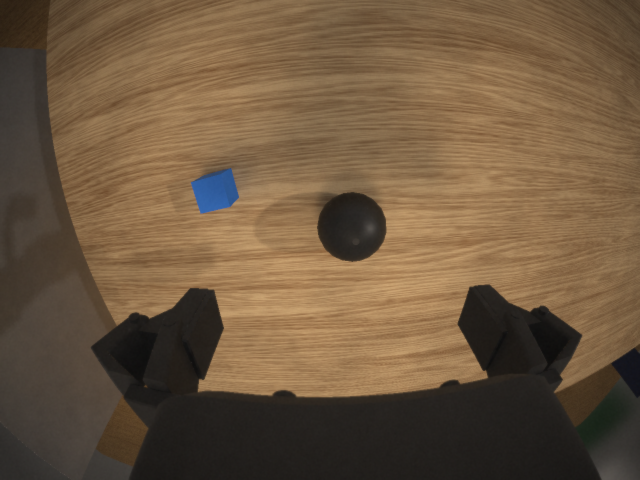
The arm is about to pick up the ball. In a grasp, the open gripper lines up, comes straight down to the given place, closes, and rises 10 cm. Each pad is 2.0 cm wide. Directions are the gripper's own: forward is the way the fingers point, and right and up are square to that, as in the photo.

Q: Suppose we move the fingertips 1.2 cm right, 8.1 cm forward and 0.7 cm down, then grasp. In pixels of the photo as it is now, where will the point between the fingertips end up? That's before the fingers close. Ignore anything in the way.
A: [353, 240]

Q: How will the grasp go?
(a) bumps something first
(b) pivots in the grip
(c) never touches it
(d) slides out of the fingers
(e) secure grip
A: e
